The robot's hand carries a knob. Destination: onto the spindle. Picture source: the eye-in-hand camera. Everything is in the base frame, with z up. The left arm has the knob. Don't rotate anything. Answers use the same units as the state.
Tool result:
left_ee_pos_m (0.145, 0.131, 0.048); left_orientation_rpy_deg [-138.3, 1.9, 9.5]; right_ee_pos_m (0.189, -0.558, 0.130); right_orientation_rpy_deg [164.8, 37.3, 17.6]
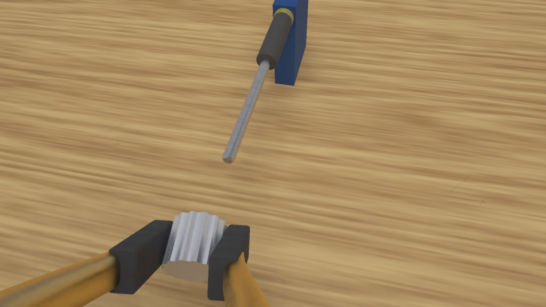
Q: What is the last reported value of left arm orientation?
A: [-138.3, 1.9, 9.5]
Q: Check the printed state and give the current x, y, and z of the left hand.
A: (0.145, 0.131, 0.048)
